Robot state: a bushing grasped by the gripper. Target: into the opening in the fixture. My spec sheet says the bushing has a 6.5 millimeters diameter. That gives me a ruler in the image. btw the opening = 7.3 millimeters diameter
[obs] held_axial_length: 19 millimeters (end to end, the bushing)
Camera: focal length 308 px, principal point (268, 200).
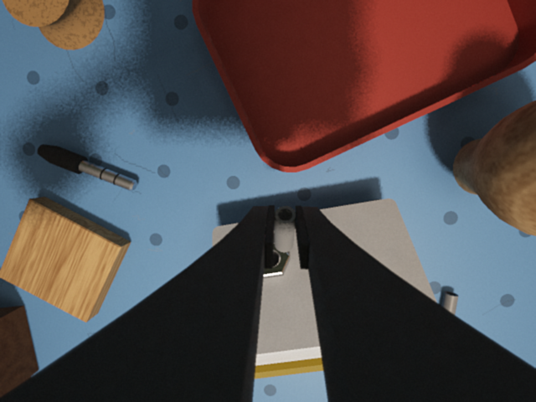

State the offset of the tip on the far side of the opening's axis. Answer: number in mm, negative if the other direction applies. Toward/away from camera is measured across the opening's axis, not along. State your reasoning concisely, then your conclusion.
Tip at (284, 243), opening at (270, 258)
Gap along the axis ≈ 22.8 mm
Pushed straight in, it lands at (290, 270)
Its miss has a component of 17.2 px closer to the camera
Scale that way ≈ 2.27 px/mm
Offset = 17.2 / 2.27 = 7.6 mm
Answer: -7.6
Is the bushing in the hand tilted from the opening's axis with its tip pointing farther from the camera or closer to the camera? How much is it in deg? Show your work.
Tip at (284, 243)
10 mm back along its center line: (284, 229)
If it were straight, that would be at (280, 229)
The difference has a component of 1.3 px closer to the camera
At about 2.73 px/mm, that's 1.3 / 2.73 = 0.5 mm
Its rear end leans asin(0.5 / 10) = 3° that way, so its tip points farther from the camera
Answer: Farther, 3 degrees
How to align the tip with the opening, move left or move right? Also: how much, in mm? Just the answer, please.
Left, 6.5 mm
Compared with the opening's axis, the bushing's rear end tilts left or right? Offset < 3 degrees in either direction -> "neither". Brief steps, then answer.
Tip at (284, 243)
10 mm back along its center line: (284, 229)
If it were straight, that would be at (280, 229)
The difference has a component of 4.3 px right
At about 3.16 px/mm, that's 4.3 / 3.16 = 1.4 mm
Its rear end leans asin(1.4 / 10) = 8° that way, so its tip points left
Answer: Right
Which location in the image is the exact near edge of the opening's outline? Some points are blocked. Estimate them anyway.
(272, 266)
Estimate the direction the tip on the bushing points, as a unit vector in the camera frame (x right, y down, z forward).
[0.02, 0.57, 0.82]
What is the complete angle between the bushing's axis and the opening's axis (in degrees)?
8 degrees
